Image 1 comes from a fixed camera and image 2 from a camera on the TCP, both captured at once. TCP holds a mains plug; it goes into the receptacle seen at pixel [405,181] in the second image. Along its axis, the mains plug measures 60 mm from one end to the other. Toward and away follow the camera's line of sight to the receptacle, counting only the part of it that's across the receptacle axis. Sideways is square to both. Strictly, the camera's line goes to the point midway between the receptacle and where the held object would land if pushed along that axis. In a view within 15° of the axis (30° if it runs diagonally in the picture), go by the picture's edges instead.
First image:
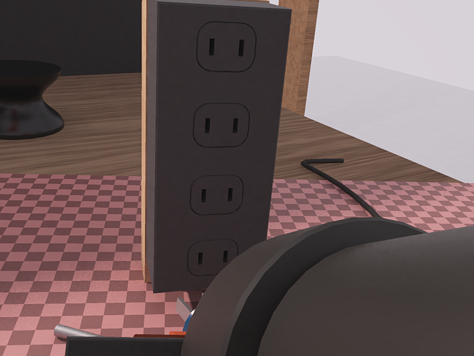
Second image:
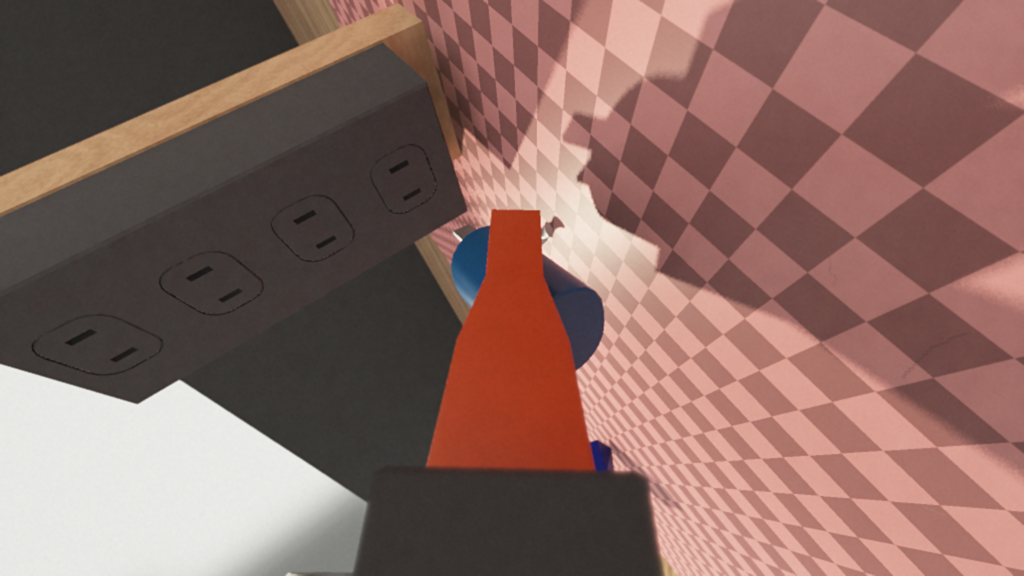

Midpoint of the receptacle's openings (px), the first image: (212, 257)
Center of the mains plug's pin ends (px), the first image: (189, 300)
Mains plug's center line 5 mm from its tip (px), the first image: (195, 306)
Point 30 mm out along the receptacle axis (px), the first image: (227, 293)
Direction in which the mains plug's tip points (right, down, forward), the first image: [-0.56, -0.36, 0.75]
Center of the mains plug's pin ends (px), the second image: (465, 244)
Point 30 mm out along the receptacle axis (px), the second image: (447, 232)
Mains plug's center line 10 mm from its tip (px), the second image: (477, 255)
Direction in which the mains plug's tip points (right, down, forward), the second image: [-0.49, -0.46, 0.74]
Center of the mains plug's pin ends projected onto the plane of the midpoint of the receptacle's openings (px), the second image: (433, 205)
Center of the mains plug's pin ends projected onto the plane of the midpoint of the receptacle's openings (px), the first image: (180, 269)
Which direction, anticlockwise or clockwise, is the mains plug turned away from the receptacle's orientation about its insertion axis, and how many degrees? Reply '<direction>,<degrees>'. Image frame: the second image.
clockwise,8.6
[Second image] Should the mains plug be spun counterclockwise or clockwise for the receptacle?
Counterclockwise
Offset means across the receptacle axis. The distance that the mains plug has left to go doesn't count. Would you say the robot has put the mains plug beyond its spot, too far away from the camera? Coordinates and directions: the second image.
Yes
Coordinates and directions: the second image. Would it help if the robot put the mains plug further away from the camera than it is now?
No
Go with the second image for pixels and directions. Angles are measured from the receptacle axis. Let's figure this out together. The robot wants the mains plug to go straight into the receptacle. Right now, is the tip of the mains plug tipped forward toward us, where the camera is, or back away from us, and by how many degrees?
Back away from us, 18.7 degrees.
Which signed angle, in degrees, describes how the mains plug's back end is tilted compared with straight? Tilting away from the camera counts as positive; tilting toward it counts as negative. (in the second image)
-18.7°
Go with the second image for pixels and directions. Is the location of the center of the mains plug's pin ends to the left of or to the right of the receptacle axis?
Right
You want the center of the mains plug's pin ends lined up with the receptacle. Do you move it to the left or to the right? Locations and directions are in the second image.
Left
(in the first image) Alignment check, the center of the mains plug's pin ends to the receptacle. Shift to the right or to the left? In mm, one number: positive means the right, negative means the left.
16.7
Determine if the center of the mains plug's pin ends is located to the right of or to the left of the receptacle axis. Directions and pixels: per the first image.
Left
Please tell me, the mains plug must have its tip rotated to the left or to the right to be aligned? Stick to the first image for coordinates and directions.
To the right.
